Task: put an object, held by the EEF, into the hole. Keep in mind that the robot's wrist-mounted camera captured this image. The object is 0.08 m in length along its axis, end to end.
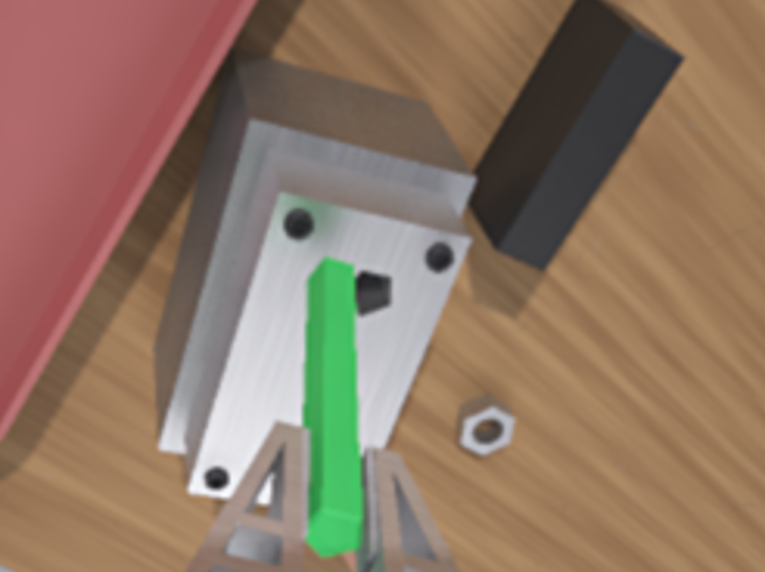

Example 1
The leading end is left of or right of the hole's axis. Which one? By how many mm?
left, 6.0 mm
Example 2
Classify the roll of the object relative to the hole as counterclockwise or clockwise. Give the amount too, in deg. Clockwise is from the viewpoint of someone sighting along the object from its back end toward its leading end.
clockwise, 1°
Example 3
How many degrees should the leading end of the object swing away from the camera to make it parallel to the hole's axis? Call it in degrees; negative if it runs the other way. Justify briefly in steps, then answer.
Leading end at (332, 276)
50 mm back along its center line: (332, 418)
If it were straight, that would be at (379, 417)
The difference has a component of 11.8 px towards the camera
At about 4.8 px/mm, that's 11.8 / 4.8 = 2.5 mm
Its back end leans asin(2.5 / 50) = 3° that way, so its leading end points away from the camera
Final answer: -3
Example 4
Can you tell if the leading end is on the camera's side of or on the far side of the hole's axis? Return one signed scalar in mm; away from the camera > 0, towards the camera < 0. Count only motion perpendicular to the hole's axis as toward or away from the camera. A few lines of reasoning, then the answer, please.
Leading end at (332, 276), hole at (369, 293)
Gap along the axis ≈ 8.7 mm
Pushed straight in, it lands at (326, 257)
Its miss has a component of 48.7 px towards the camera
Scale that way ≈ 4.16 px/mm
Offset = 48.7 / 4.16 = 11.7 mm
Final answer: -11.7
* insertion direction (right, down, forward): [-0.15, -0.62, 0.77]
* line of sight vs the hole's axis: 31°
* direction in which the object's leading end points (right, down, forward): [0.00, -0.62, 0.78]
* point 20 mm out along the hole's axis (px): (387, 341)
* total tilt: 9°
